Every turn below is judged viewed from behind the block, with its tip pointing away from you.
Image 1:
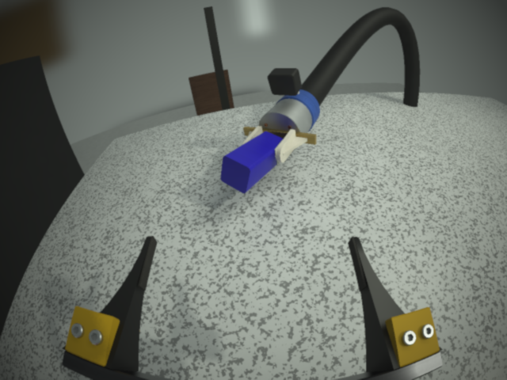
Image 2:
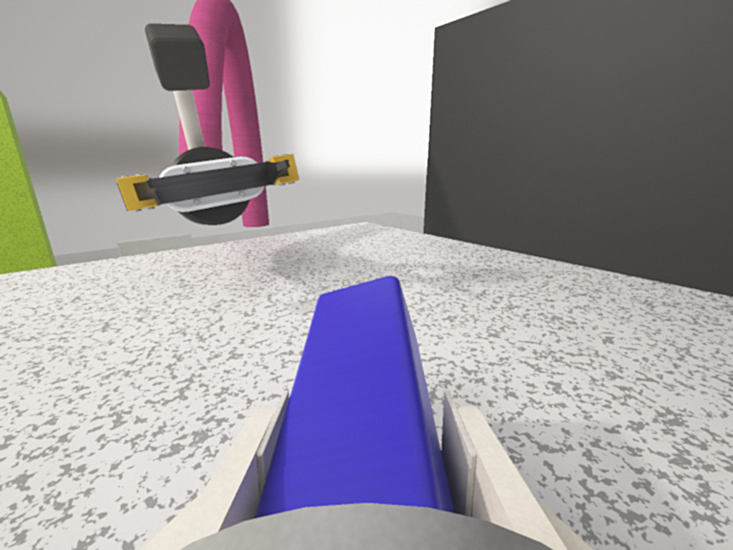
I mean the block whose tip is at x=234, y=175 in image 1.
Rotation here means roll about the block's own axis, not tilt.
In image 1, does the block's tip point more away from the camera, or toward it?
Toward

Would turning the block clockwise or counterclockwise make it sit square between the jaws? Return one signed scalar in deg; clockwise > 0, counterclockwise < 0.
17.2

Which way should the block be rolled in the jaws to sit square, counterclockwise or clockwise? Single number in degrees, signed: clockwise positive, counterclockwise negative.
17.2
